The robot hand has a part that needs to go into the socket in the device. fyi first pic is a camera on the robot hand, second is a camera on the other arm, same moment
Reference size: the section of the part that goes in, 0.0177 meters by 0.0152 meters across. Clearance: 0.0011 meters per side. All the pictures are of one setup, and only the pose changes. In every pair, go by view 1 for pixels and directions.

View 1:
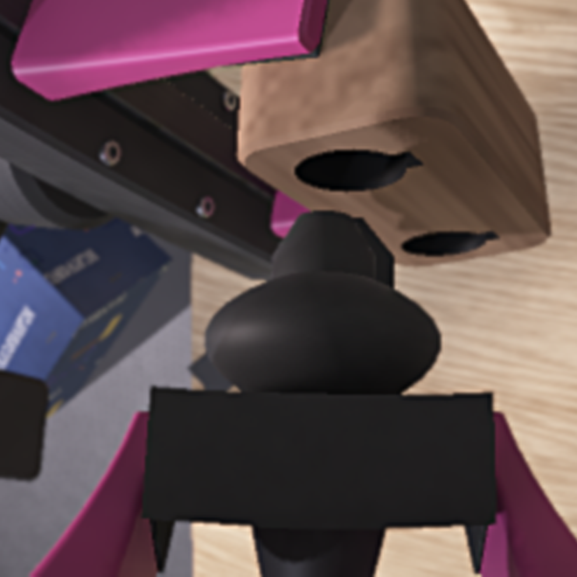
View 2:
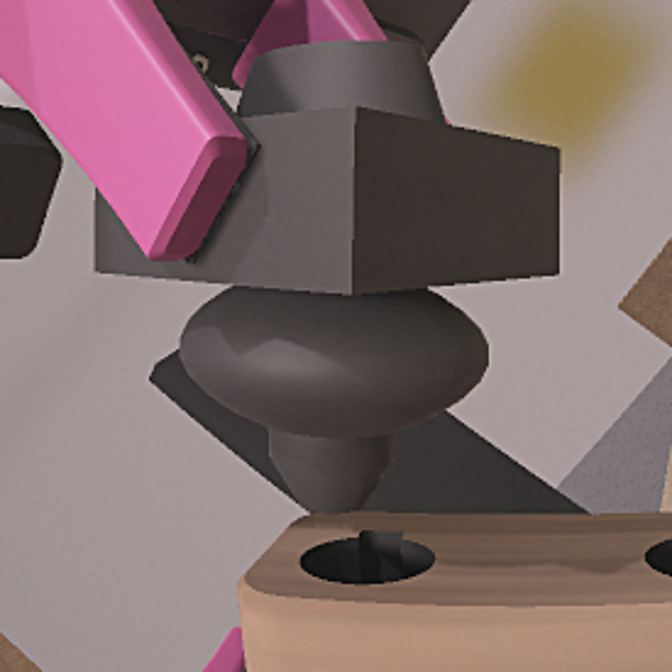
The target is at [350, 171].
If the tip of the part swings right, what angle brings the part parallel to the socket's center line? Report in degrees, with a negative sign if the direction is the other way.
-1
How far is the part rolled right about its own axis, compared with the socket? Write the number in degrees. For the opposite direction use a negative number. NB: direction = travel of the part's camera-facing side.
27
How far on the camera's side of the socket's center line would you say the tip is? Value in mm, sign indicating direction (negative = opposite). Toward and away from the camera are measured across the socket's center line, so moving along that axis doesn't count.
2
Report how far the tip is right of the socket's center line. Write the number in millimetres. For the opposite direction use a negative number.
-4
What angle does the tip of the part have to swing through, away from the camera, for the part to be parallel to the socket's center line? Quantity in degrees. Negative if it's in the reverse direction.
2

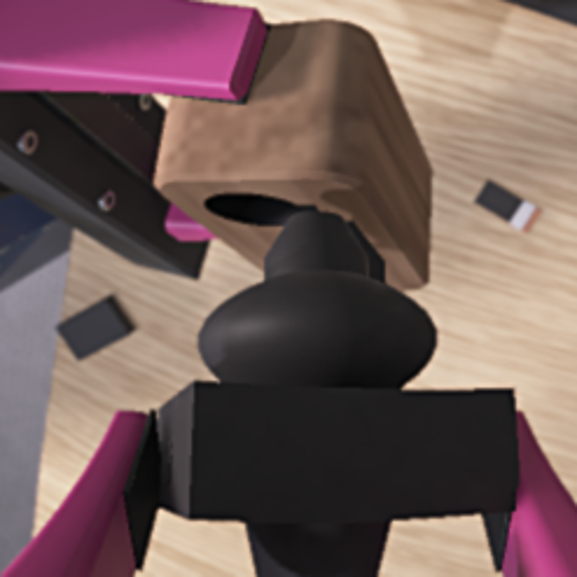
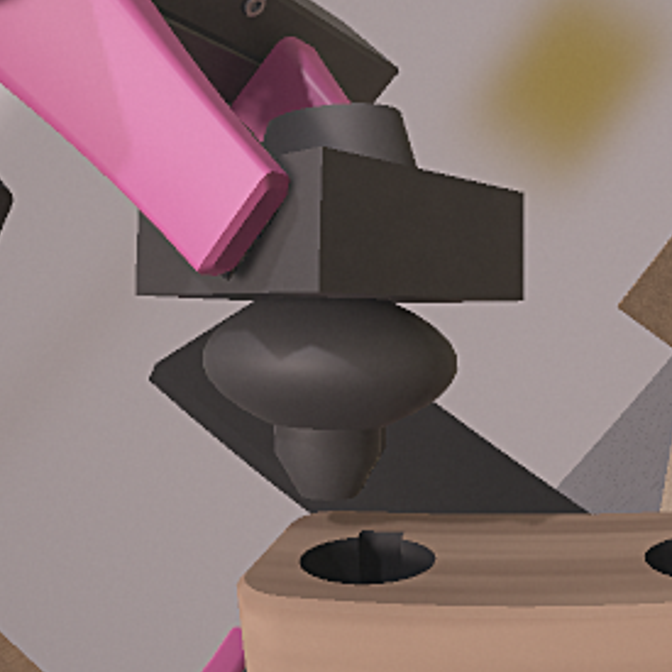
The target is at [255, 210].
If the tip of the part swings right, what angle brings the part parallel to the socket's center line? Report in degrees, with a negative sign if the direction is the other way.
5
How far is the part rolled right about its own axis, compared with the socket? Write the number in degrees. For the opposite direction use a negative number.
33
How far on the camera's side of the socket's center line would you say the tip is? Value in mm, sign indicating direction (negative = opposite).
12
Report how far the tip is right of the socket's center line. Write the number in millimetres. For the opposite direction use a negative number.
10
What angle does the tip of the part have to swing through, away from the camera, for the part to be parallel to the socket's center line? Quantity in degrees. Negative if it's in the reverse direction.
-2

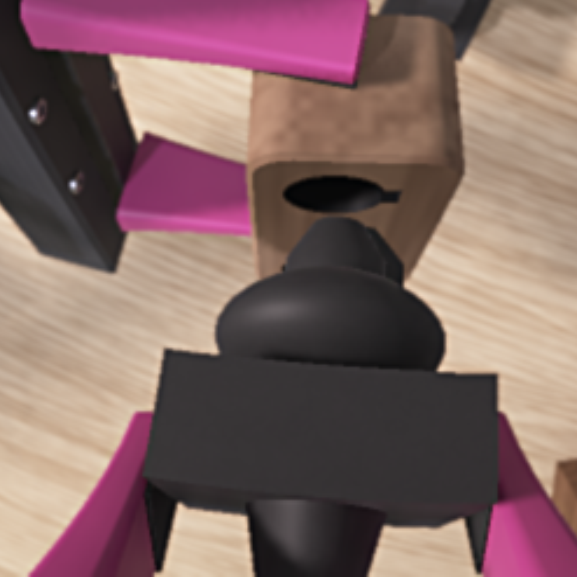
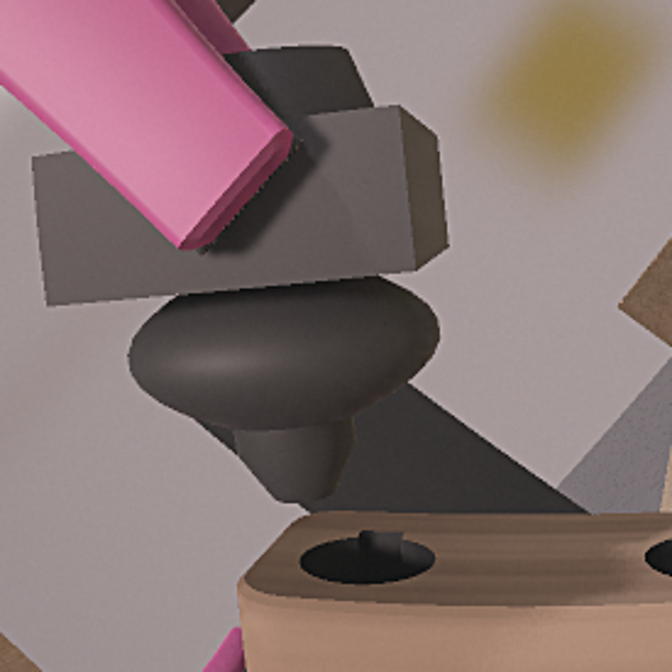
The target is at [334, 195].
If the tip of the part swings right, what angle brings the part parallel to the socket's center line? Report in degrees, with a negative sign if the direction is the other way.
-4
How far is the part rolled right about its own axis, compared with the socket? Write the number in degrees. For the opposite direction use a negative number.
-1
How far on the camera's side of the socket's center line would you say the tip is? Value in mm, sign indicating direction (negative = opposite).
8
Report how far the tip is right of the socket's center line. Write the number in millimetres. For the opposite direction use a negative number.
1
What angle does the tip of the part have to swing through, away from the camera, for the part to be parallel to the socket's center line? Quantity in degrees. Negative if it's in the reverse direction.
-6

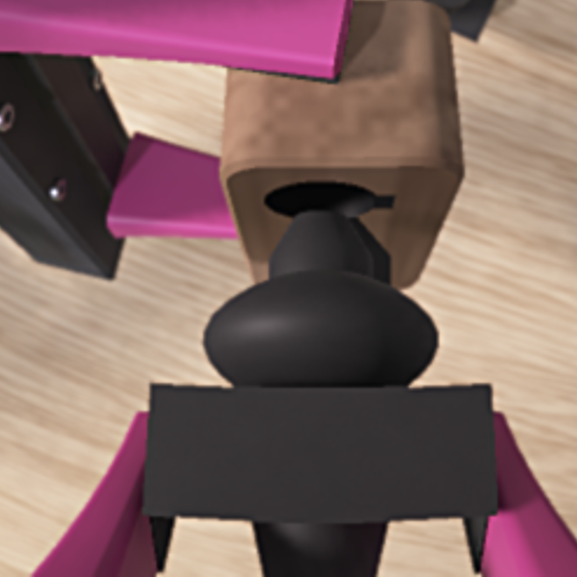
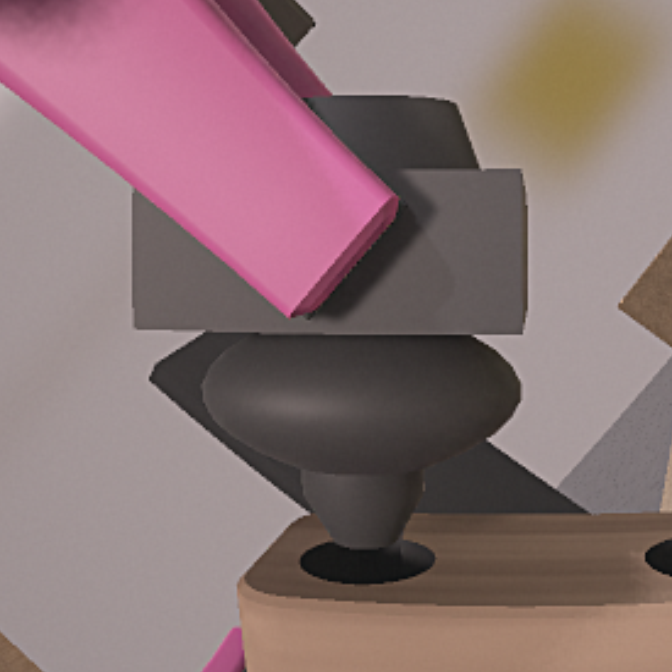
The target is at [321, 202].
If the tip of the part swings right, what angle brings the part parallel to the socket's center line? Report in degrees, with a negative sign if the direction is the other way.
0
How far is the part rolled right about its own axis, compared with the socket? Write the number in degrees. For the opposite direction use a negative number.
0
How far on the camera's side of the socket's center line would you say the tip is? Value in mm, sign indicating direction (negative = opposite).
0
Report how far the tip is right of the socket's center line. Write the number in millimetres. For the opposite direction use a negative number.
0
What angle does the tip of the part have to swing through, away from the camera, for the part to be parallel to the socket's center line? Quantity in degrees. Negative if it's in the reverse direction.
0

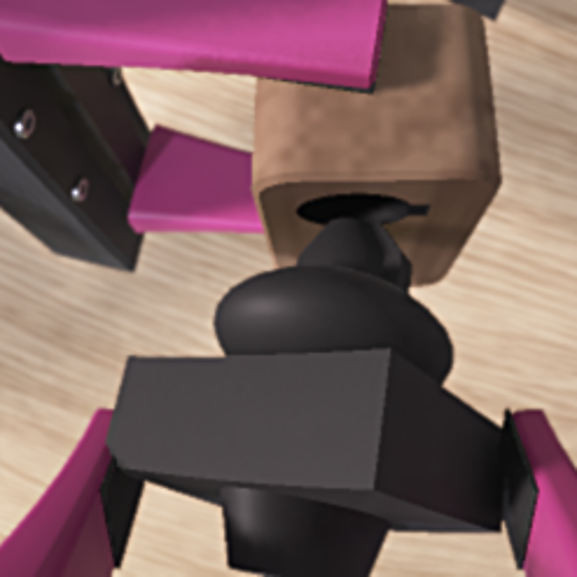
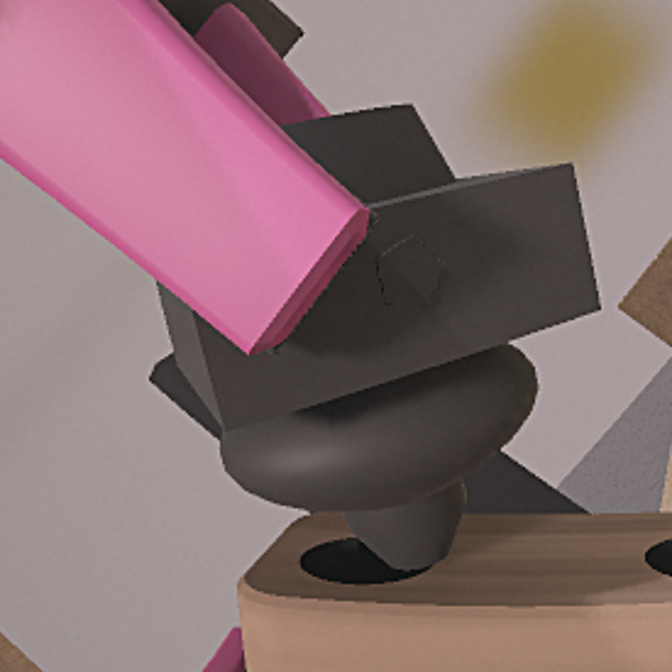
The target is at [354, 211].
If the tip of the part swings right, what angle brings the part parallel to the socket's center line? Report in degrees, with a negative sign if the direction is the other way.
-8
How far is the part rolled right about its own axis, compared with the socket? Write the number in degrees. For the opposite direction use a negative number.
-31
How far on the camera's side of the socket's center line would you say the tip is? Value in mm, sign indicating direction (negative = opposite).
-7
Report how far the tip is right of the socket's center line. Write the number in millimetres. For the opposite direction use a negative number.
0
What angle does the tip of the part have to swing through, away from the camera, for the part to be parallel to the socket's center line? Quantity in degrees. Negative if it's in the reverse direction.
-11

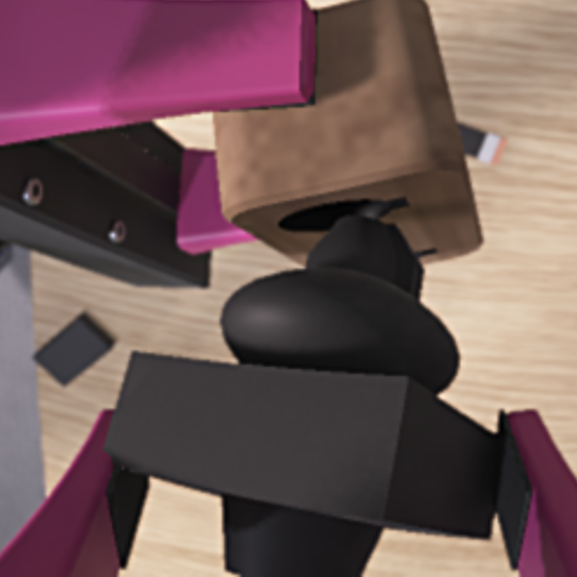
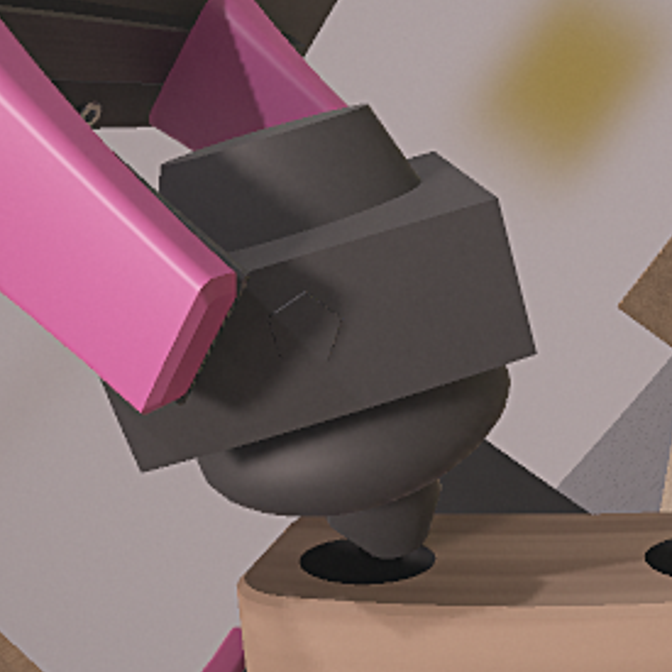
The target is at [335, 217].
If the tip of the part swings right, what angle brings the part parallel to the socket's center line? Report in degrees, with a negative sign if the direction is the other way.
-19
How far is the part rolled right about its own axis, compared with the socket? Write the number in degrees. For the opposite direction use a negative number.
-14
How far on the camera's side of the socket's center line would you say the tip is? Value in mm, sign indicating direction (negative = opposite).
-3
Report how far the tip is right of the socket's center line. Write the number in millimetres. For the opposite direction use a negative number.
4
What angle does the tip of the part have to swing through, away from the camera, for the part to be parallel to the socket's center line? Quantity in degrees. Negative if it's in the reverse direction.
-10
